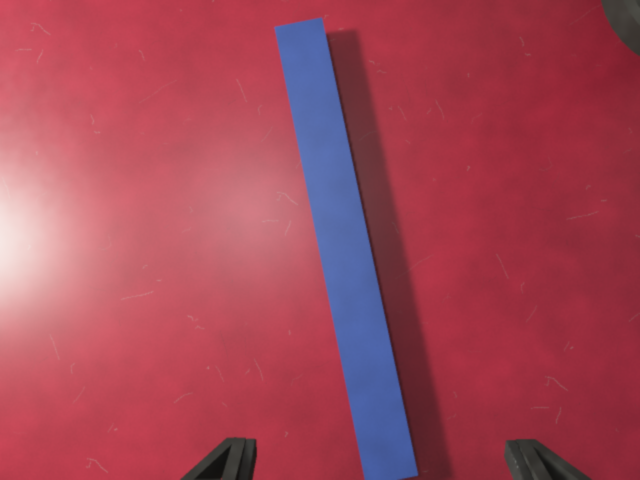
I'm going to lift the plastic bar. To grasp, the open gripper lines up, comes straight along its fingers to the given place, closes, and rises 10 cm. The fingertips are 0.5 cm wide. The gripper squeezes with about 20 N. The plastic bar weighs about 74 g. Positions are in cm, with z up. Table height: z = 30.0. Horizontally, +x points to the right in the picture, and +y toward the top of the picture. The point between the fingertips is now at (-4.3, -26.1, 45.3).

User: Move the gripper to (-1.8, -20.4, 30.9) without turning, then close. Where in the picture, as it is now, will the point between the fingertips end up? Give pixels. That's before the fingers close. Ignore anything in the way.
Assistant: (406, 246)

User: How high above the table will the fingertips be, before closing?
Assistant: 0.9 cm

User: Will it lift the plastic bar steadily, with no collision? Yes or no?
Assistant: No
